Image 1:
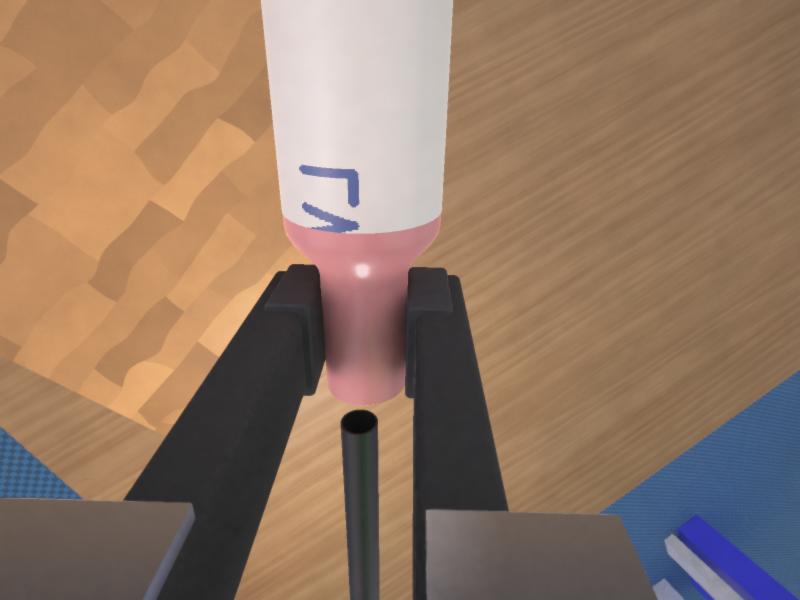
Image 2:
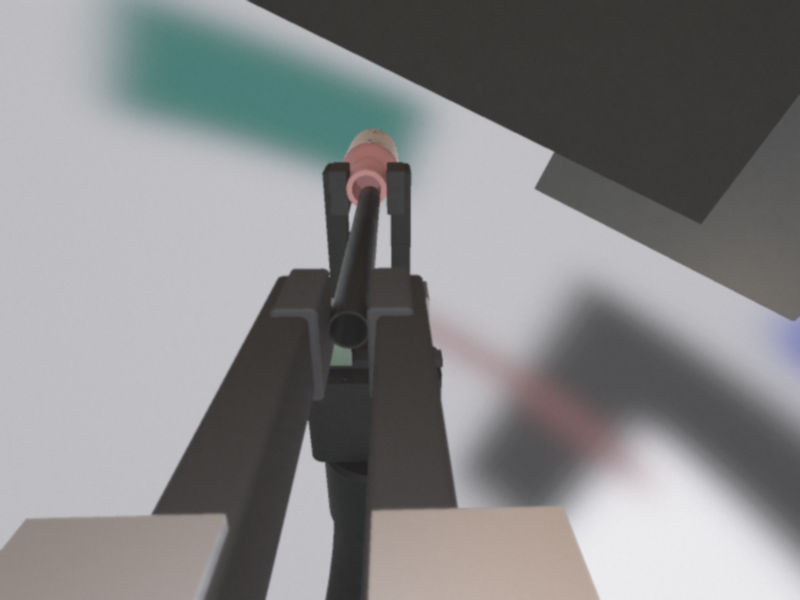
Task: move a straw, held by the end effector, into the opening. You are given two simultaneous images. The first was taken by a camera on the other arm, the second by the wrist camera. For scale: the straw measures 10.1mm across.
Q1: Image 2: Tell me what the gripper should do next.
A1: Move the straw 2.2 mm left. Then guide it straight in.
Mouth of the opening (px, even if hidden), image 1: (366, 380)
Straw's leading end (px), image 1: (359, 421)
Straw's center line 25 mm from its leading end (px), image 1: (361, 487)
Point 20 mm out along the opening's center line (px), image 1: (367, 439)
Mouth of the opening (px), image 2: (366, 189)
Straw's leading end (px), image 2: (369, 196)
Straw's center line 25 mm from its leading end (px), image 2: (367, 210)
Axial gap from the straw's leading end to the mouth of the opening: 13.8 mm
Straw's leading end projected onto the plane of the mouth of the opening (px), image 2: (370, 189)
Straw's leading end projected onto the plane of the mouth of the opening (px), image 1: (358, 380)
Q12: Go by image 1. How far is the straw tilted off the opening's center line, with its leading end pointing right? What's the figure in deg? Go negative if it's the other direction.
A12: 0
